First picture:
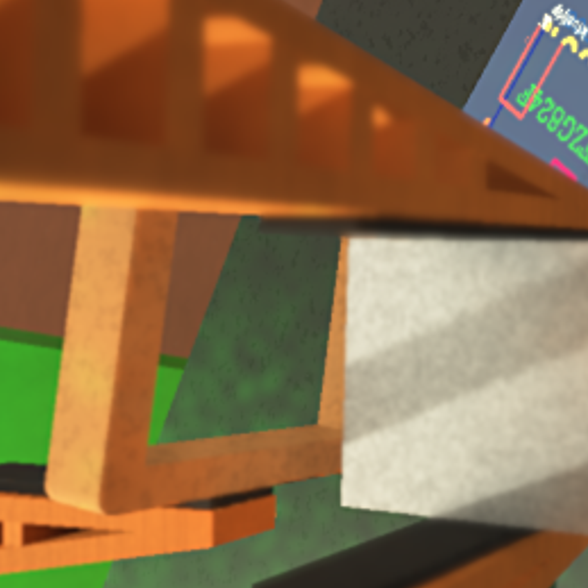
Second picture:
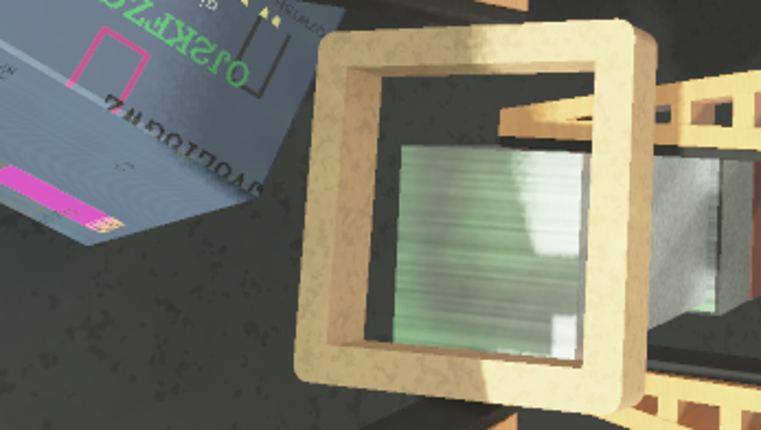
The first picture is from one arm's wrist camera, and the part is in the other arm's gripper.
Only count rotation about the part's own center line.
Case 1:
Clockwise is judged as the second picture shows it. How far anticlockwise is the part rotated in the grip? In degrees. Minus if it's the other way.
2
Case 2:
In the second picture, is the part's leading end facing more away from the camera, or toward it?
away
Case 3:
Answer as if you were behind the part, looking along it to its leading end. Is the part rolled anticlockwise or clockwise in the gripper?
anticlockwise
